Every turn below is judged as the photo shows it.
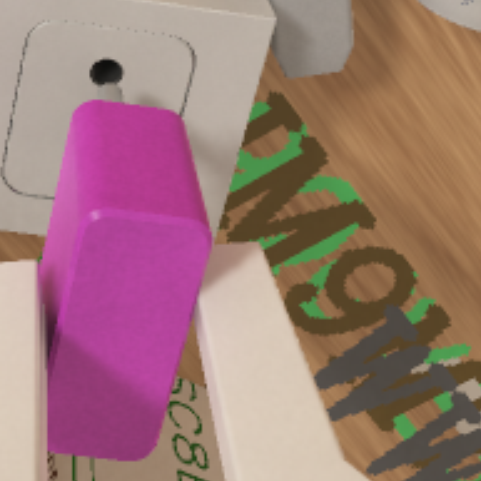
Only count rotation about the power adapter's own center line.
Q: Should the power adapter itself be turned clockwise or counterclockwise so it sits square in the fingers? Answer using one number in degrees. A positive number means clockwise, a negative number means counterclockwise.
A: -15
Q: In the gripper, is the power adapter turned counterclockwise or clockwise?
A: Clockwise
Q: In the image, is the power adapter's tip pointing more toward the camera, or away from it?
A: Away
